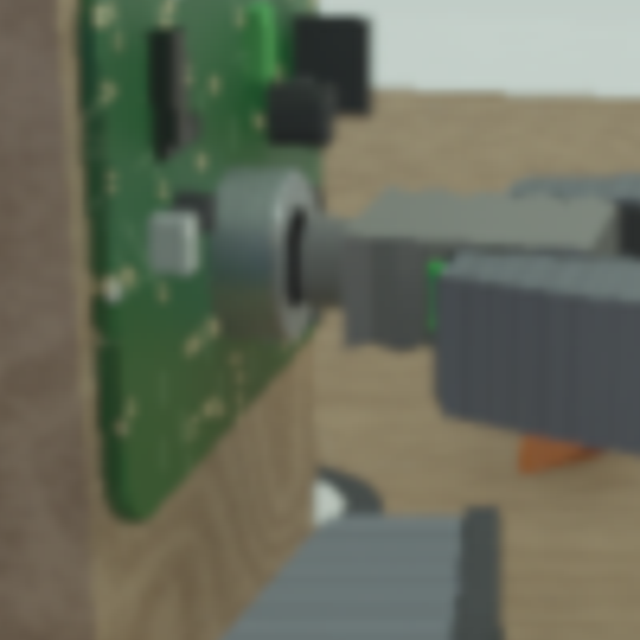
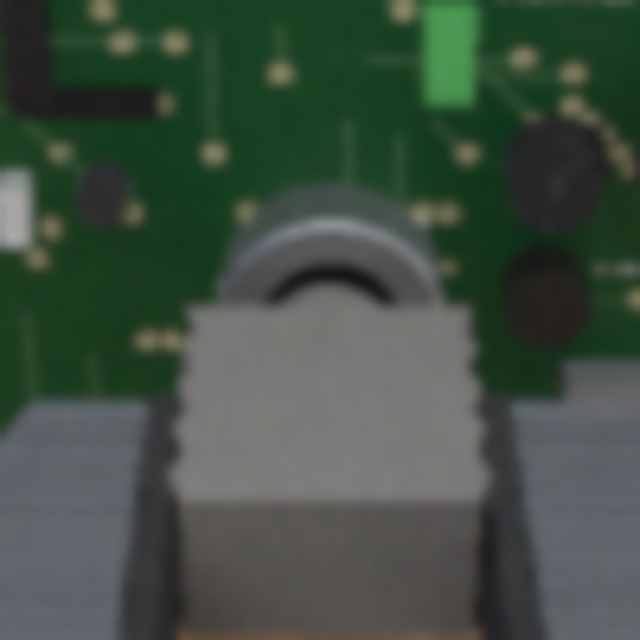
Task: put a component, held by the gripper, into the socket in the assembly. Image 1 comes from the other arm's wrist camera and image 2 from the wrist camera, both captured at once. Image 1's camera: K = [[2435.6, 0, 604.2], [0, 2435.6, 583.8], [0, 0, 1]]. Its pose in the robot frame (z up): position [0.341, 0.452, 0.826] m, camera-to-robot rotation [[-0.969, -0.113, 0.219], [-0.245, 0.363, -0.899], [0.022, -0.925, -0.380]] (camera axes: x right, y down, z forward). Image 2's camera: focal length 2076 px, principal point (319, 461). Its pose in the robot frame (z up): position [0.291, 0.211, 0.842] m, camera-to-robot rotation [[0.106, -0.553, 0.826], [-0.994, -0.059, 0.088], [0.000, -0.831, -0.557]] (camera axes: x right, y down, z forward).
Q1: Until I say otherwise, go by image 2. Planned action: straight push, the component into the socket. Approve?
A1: Yes. It's lined up and straight, so push it straight in.
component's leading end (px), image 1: (311, 261)
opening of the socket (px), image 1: (297, 257)
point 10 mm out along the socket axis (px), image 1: (393, 263)
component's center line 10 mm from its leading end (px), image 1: (407, 267)
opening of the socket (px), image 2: (330, 323)
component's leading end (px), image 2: (328, 336)
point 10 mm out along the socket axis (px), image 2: (331, 391)
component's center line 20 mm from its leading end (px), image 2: (329, 482)
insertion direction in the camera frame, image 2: [0.00, -0.56, 0.83]
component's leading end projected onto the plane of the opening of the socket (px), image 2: (328, 327)
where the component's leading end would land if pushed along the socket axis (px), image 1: (297, 261)
